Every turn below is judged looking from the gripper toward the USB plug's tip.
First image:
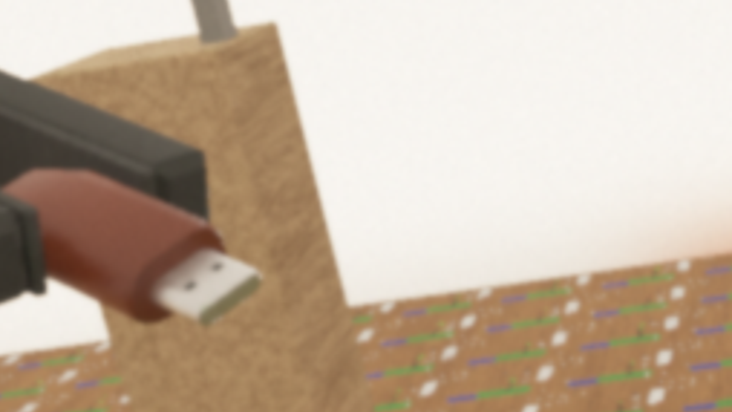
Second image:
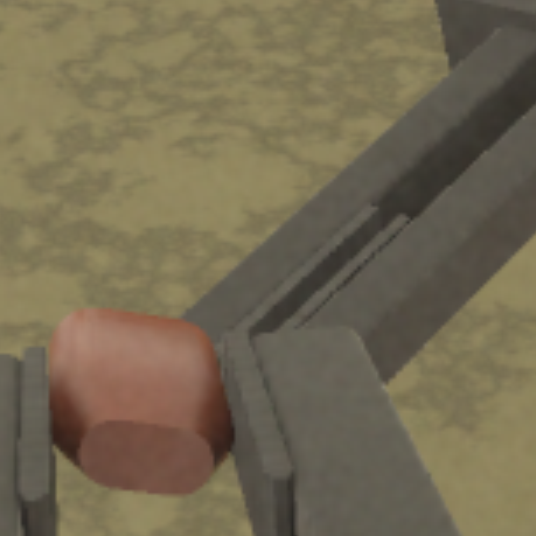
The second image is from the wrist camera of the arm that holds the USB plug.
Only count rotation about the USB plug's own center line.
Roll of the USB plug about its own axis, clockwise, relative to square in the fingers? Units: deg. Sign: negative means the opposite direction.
14
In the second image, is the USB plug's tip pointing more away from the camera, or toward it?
Away
